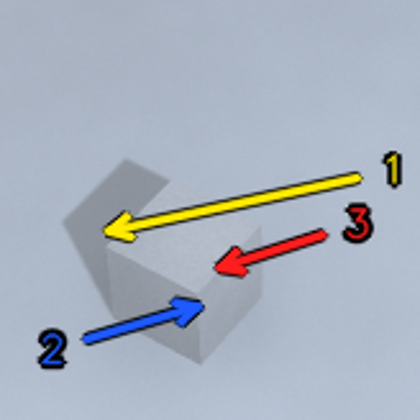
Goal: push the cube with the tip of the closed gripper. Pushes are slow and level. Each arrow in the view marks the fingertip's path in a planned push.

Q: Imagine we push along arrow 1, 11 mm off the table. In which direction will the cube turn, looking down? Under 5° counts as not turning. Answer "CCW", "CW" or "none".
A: CCW
